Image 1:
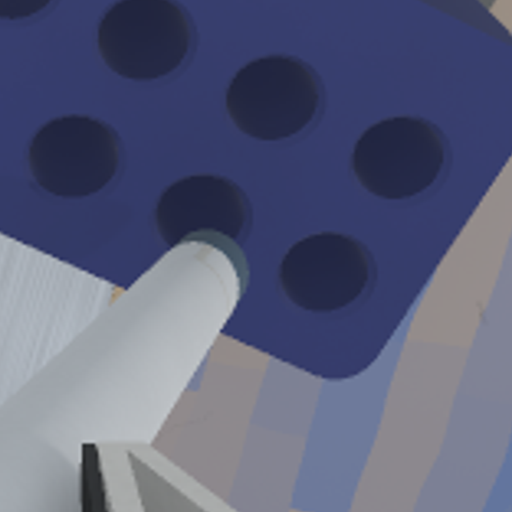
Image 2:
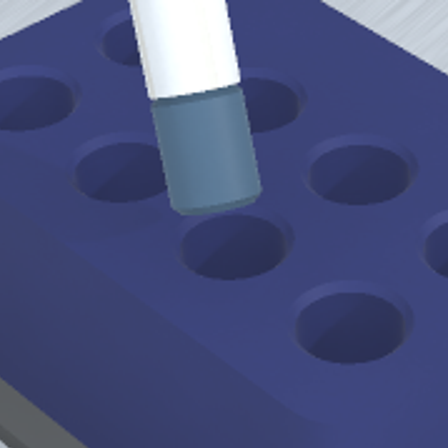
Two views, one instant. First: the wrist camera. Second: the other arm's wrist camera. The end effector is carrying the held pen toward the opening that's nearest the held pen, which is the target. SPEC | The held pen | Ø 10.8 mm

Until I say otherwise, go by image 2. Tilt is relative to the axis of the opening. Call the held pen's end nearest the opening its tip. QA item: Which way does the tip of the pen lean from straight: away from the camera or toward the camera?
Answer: The tip leans 30° toward the camera.
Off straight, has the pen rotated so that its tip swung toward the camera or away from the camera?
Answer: Toward the camera
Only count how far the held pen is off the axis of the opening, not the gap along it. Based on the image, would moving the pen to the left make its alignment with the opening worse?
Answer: Yes
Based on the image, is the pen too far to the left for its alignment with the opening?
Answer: Yes
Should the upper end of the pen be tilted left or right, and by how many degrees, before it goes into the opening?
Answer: Right, 7 degrees
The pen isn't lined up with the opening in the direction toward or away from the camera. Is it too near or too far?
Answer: Too near
